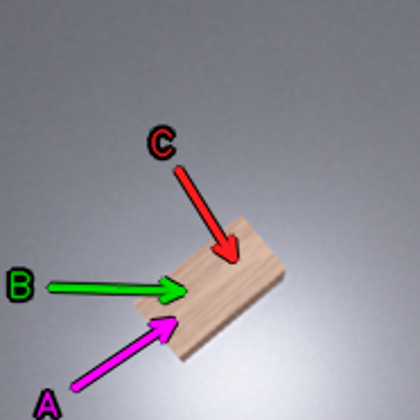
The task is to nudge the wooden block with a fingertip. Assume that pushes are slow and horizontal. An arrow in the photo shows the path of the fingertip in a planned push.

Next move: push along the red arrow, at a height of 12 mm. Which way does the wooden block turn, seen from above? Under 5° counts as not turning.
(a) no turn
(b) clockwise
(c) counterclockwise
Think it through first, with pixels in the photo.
The push goes from (178, 170) to (233, 258).
In the photo, it goes mostly down.
The center of mass is at (211, 291).
The push's line passes right of the center of mass.
Pushing down, right of the center of mass, turns it clockwise.
Answer: b
